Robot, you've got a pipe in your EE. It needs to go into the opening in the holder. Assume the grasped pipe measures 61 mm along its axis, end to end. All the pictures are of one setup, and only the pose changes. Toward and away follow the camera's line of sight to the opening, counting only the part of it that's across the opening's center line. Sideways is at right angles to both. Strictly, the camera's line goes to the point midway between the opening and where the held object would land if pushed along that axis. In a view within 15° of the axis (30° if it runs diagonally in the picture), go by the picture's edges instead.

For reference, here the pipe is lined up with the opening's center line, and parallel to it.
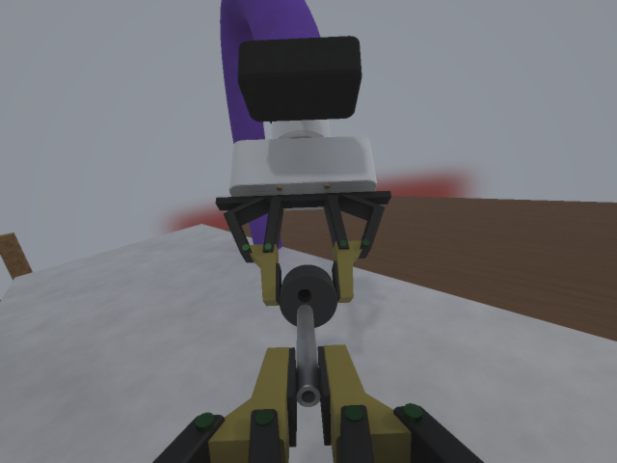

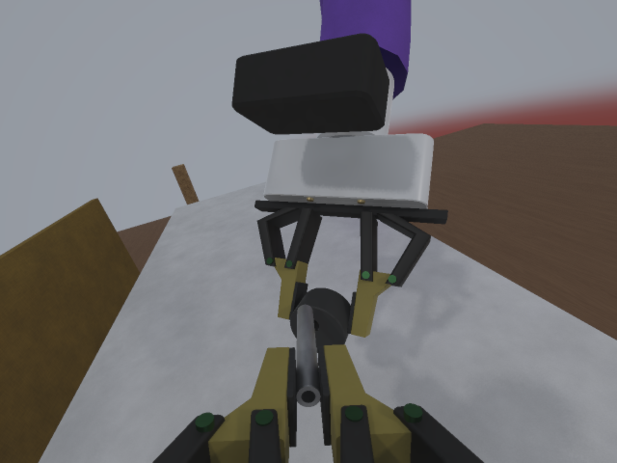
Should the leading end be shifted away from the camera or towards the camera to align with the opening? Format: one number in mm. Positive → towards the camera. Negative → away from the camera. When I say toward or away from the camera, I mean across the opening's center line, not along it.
-16.9
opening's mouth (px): (312, 325)

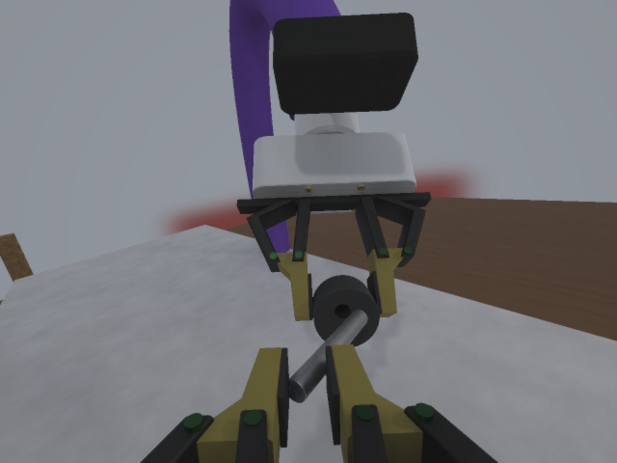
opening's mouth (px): (342, 311)

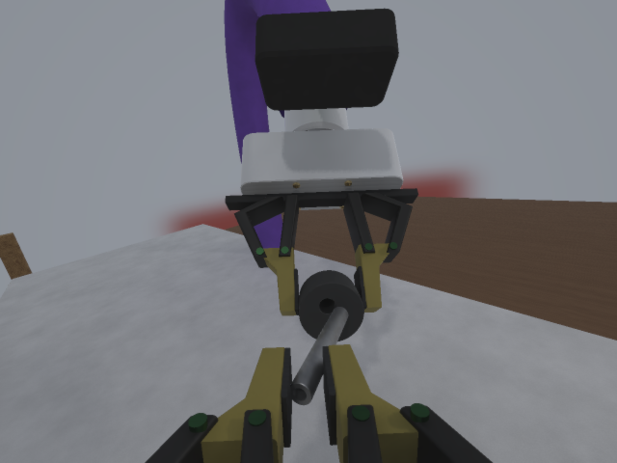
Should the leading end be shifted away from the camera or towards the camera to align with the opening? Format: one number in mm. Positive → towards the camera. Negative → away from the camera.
4.1
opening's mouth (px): (327, 306)

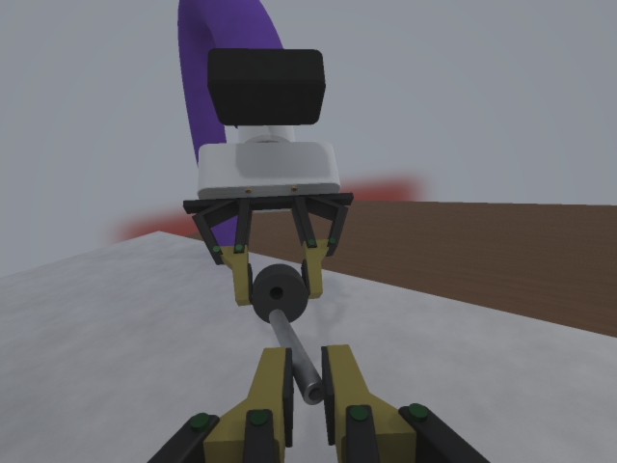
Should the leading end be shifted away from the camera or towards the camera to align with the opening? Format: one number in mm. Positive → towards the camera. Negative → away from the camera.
0.9
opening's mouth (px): (276, 293)

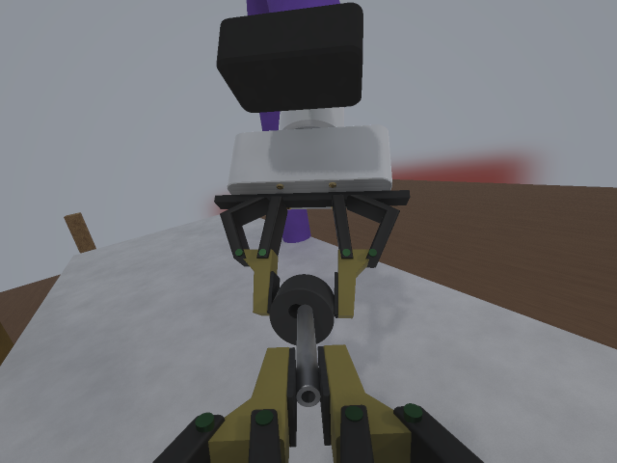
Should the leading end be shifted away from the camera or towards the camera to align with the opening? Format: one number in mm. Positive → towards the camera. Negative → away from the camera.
-1.8
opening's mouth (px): (296, 311)

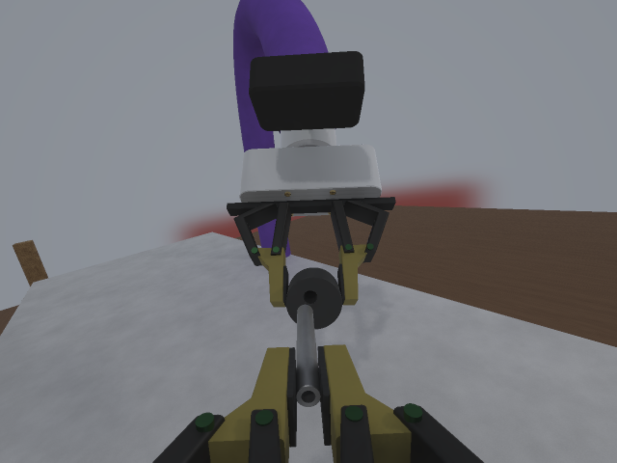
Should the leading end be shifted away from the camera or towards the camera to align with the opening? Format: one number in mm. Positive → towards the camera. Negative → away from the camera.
-2.3
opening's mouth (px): (310, 297)
